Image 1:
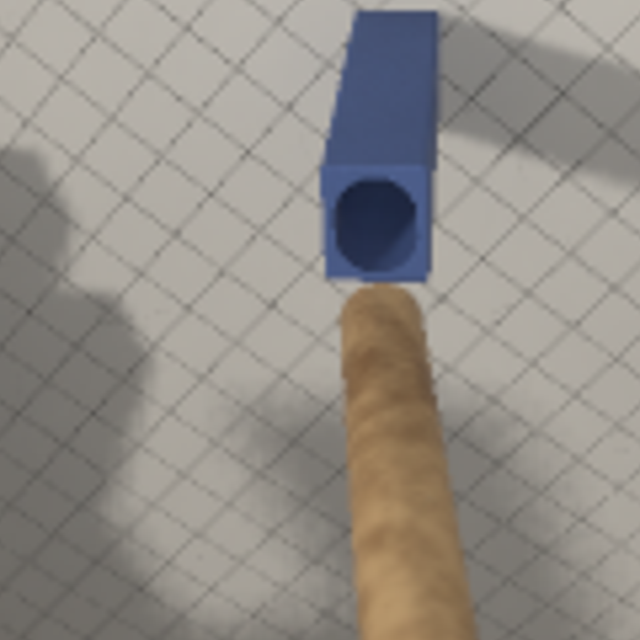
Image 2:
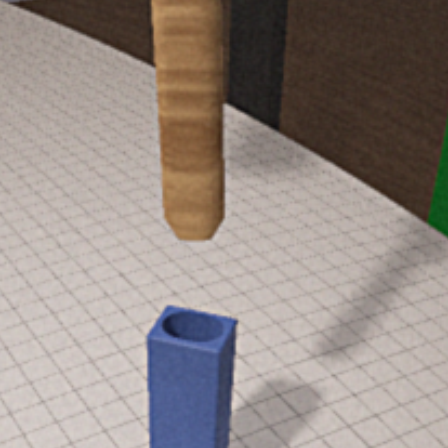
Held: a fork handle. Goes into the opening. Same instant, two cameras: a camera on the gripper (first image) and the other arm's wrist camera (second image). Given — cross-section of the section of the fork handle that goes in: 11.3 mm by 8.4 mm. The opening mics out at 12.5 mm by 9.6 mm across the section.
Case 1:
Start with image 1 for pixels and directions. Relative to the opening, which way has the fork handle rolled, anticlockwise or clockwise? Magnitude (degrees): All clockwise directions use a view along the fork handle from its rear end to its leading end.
anticlockwise, 7 degrees
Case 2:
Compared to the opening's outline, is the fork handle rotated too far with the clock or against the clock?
against
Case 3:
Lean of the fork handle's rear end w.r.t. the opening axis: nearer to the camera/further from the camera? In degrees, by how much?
nearer, 5 degrees
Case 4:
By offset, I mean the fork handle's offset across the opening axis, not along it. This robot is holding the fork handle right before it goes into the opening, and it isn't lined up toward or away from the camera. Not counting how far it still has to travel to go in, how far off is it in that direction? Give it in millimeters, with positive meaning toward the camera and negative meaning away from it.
+0.7 mm
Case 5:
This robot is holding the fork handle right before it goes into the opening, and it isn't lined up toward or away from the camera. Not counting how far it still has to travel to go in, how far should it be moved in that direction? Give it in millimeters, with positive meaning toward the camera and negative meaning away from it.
-0.7 mm
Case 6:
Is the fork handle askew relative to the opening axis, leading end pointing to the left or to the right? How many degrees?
left, 5 degrees
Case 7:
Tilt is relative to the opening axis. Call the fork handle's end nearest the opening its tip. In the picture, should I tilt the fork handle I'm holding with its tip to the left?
No
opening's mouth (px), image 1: (375, 226)
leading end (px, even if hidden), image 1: (381, 314)
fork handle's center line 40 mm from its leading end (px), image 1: (408, 547)
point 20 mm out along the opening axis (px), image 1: (364, 320)
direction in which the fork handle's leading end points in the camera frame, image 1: [-0.18, -0.30, 0.94]
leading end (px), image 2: (194, 236)
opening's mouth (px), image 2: (192, 326)
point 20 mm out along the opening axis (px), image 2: (194, 238)
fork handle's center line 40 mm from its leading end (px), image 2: (187, 23)
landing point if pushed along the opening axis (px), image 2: (193, 321)
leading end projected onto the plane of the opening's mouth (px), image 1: (390, 222)
